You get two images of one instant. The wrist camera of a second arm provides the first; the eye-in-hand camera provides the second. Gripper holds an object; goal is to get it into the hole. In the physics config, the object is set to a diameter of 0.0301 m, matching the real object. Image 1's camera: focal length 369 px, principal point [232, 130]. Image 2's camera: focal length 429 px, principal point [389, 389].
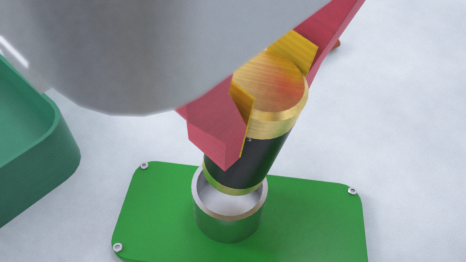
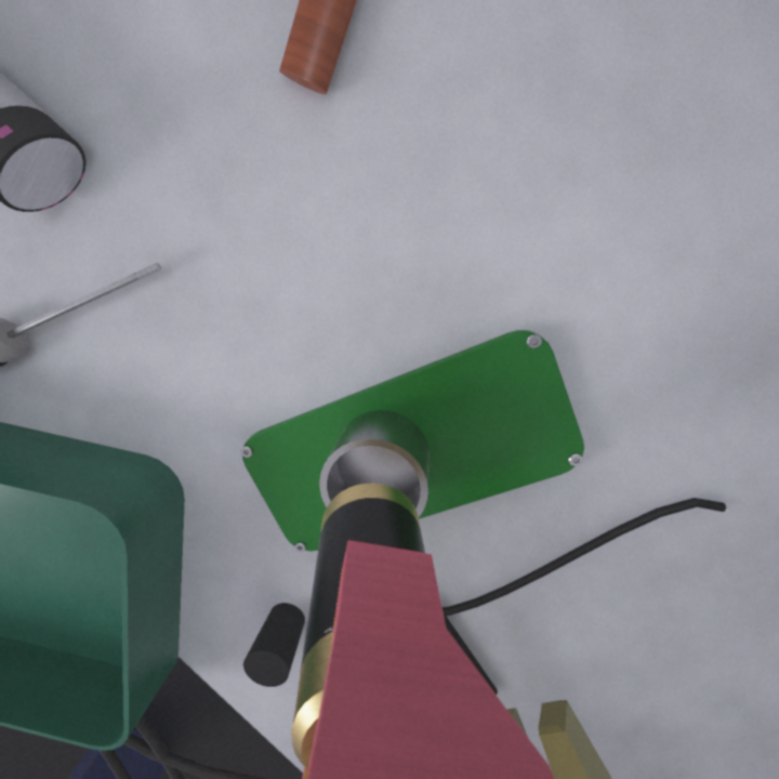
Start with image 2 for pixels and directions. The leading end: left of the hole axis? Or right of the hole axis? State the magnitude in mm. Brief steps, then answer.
Leading end at [370, 521], hole at [373, 489]
Gap along the axis ≈ 18.8 mm
Pushed straight in, it lands at [378, 490]
Its miss has a component of 5.4 px right
Scale that way ≈ 2.8 px/mm
Offset = 5.4 / 2.8 = 1.9 mm
Answer: Right, 1.9 mm

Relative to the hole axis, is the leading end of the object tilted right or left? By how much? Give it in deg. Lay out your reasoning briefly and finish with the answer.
Leading end at [370, 521]
10 mm back along its center line: [371, 542]
If it were straight, that would be at [365, 541]
The difference has a component of 5.6 px right
At about 3.4 px/mm, that's 5.6 / 3.4 = 1.6 mm
Its tail end leans asin(1.6 / 10) = 9° that way, so its leading end points left
Answer: Left, 9°
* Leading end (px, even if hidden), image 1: [233, 167]
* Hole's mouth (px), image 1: [229, 185]
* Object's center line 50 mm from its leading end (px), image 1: [256, 105]
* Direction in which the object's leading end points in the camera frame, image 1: [-0.16, 0.53, 0.84]
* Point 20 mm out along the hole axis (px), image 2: [364, 522]
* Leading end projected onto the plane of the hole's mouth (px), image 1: [232, 187]

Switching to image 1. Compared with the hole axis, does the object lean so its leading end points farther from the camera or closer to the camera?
Farther

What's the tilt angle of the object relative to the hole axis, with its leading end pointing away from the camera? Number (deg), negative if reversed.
6
